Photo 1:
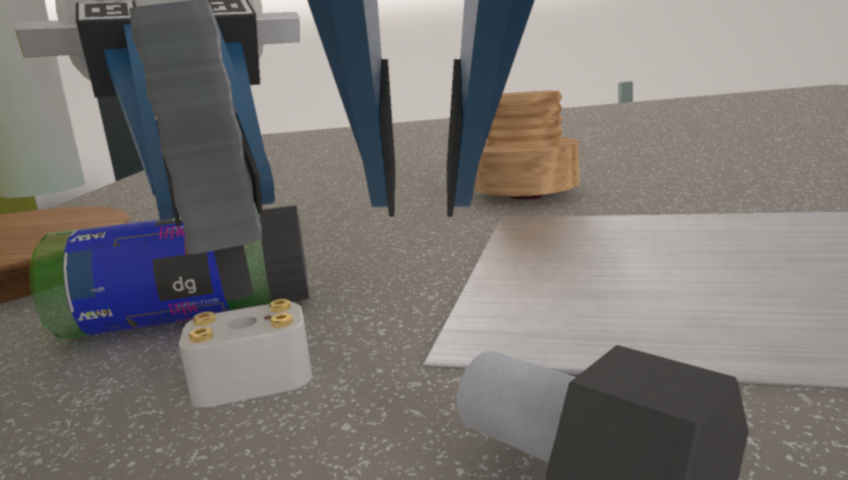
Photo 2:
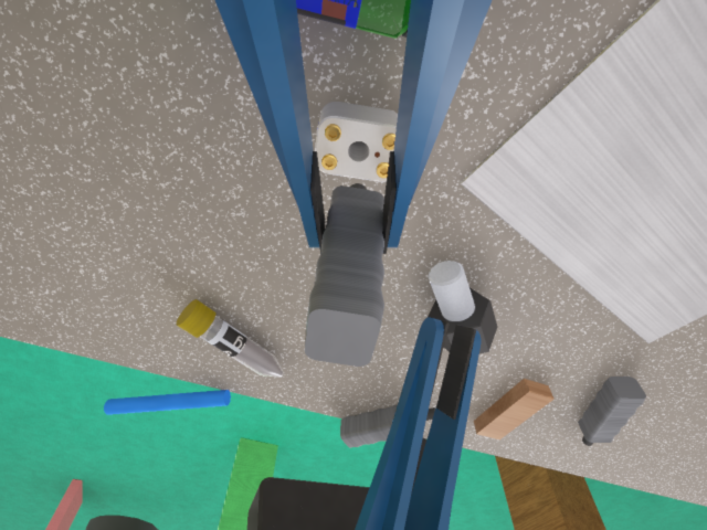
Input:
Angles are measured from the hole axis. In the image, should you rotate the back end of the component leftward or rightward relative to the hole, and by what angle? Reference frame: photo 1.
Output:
Rightward, 3°
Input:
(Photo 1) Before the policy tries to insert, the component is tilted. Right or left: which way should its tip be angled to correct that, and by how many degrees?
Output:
Left, 3 degrees
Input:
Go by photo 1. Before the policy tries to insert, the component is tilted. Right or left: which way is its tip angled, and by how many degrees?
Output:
Right, 3 degrees
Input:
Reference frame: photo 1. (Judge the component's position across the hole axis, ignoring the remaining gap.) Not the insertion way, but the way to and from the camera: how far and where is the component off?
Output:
9.8 mm too close to the camera
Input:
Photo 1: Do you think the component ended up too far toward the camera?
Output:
Yes
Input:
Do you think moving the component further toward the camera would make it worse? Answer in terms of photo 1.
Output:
Yes
